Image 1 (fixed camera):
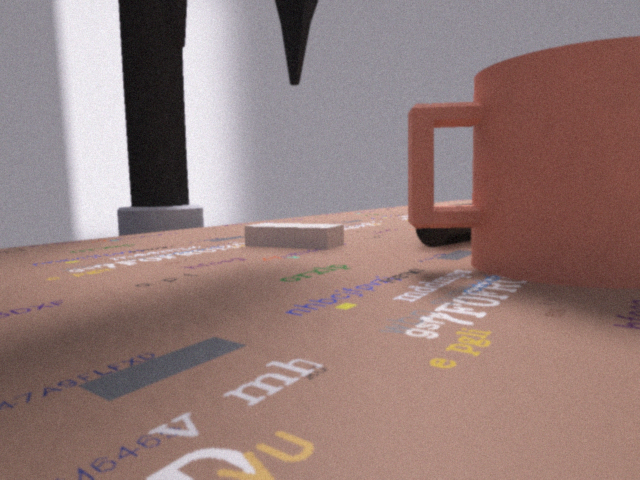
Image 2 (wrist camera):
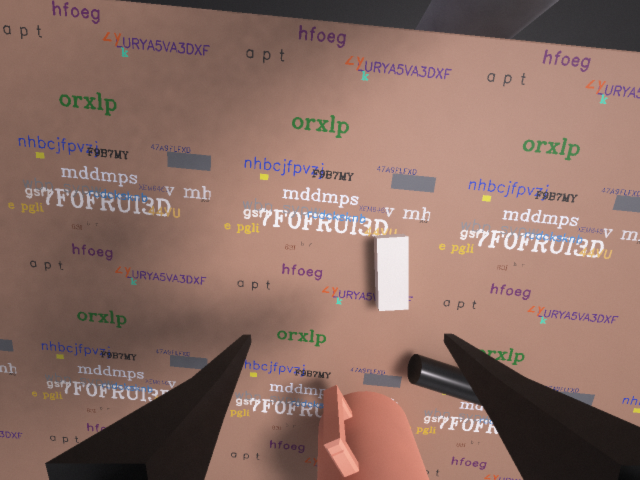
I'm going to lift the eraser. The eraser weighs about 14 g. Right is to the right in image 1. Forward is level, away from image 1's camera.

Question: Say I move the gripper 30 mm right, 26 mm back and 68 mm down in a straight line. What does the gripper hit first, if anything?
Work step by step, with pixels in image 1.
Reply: Path of the gripper's tip: (246, 69) to (305, 199)
Height above the table: 99 mm to 31 mm
Nothing is in the way.
Answer: Nothing
